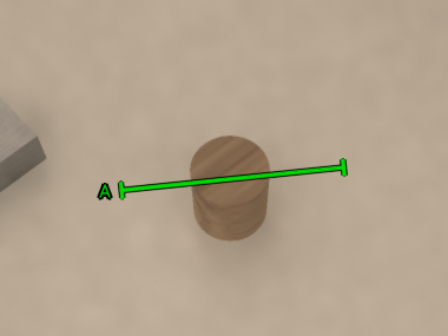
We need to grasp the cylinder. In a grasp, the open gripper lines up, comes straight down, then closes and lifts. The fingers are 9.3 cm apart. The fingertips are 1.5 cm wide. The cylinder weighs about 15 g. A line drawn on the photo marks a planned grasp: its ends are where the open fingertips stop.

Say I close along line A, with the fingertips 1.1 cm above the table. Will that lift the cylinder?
Yes
